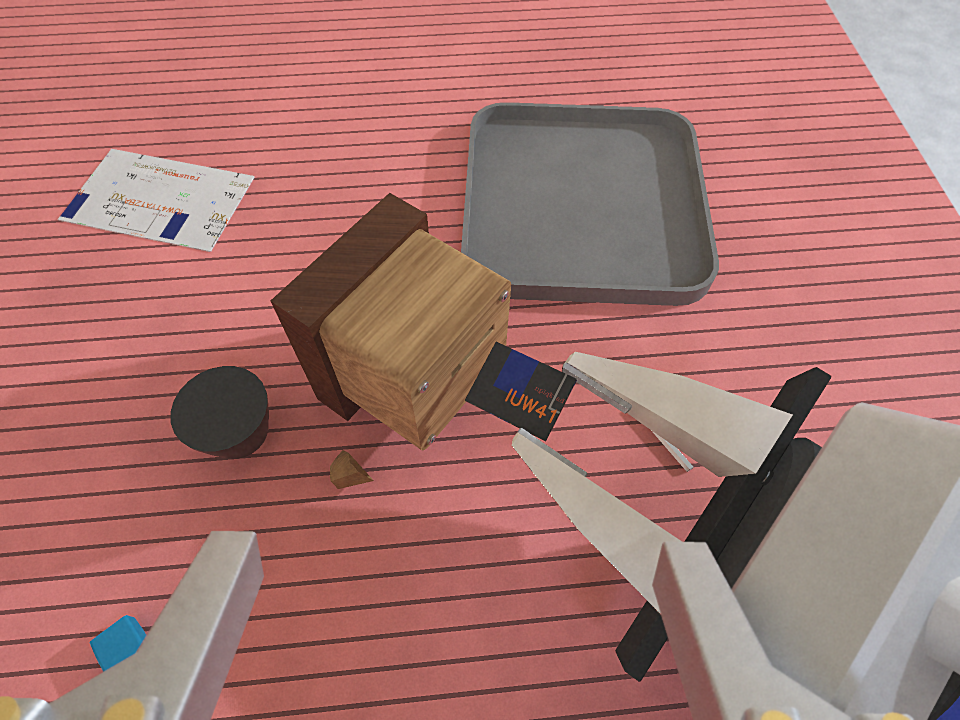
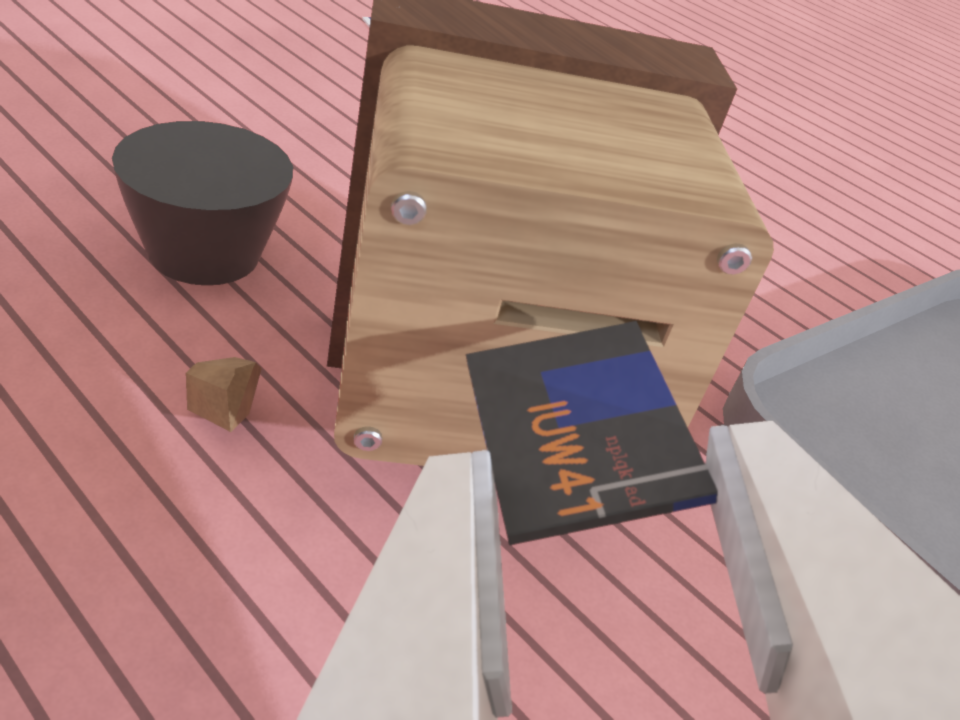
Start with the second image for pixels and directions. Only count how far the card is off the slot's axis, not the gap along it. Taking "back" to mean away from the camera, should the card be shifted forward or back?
back

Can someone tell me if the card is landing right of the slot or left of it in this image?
It's landing left of it.

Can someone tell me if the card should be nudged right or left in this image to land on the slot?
It should be nudged right.

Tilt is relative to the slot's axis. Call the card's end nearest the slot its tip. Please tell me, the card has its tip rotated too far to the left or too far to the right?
Too far to the left.

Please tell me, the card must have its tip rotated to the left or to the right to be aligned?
To the right.

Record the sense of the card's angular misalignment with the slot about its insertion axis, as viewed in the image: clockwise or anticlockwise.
anticlockwise
